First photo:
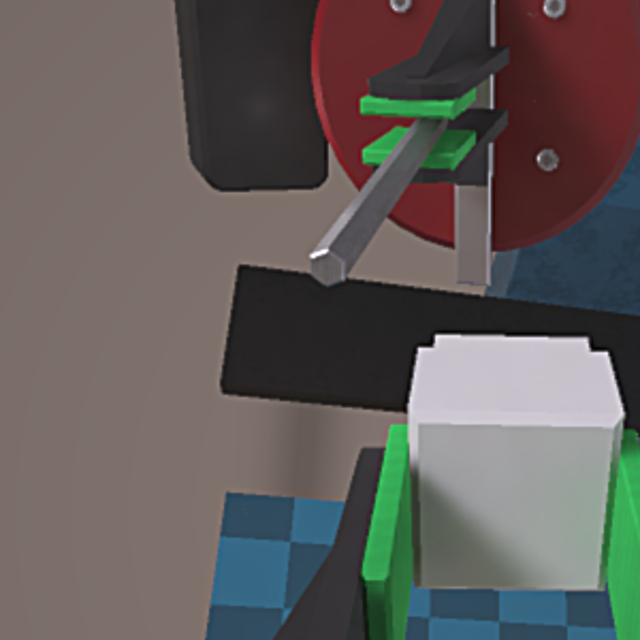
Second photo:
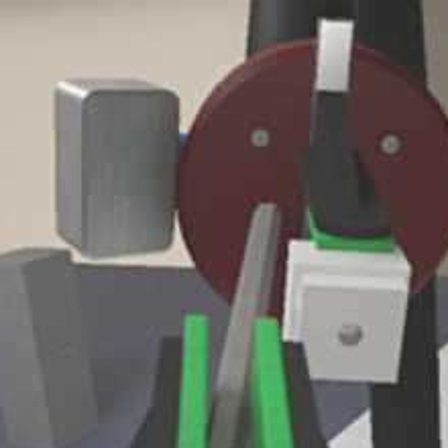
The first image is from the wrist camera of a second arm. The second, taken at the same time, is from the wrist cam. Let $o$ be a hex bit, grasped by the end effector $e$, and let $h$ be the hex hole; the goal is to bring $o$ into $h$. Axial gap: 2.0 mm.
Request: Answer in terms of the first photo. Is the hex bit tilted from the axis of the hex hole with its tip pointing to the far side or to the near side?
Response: Far side
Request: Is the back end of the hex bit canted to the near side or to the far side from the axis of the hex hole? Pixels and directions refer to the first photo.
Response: Near side
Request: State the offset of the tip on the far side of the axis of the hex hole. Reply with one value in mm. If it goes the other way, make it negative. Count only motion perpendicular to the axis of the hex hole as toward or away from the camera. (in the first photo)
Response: -12.3
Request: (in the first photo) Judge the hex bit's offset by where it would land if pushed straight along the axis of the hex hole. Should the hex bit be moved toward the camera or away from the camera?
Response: away from the camera
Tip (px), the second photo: x=267, y=214
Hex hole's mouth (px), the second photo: x=350, y=334
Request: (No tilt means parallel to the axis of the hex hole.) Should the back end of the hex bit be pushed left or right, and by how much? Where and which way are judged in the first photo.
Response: Left, 7°
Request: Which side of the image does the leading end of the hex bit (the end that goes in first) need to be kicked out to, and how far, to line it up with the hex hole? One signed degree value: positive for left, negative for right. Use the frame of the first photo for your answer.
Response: -7°
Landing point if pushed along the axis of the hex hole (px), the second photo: x=267, y=211
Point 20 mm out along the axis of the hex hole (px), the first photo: x=507, y=345
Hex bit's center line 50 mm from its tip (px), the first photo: x=413, y=148
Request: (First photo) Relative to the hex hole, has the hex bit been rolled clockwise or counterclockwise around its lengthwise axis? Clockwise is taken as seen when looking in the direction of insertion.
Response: Counterclockwise
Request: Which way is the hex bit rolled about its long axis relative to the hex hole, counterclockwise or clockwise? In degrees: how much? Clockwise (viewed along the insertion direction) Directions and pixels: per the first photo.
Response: Counterclockwise, 6°
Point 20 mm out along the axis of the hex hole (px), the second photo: x=362, y=380
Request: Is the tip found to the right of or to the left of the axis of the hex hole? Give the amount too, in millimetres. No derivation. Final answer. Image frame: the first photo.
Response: Left, 24.3 mm
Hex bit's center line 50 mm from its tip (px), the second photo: x=239, y=368
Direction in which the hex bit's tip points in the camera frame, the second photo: [0.09, -0.54, 0.84]
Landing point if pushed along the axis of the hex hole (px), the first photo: x=323, y=274
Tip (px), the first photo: x=326, y=268
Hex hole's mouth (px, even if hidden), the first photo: x=509, y=407
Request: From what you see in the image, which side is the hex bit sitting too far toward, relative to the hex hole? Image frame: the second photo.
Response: The left
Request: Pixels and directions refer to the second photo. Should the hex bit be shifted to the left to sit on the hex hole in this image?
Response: No
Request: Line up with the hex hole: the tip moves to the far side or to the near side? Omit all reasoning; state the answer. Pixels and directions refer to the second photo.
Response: Far side
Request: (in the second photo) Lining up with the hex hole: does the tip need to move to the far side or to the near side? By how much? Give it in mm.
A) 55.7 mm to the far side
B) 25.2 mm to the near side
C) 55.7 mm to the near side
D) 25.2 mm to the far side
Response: D
